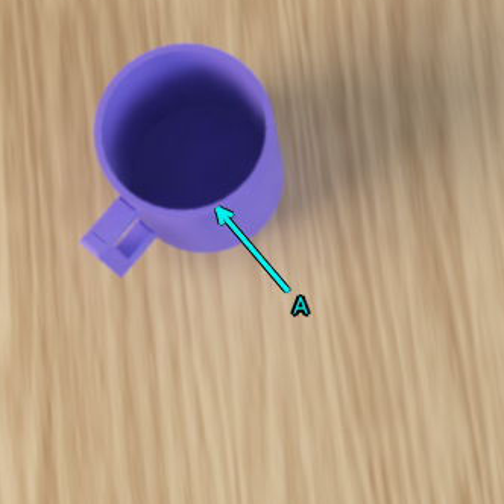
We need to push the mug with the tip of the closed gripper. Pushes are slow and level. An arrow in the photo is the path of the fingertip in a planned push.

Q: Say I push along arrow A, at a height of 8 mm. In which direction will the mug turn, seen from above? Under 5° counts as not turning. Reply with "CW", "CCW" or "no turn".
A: no turn
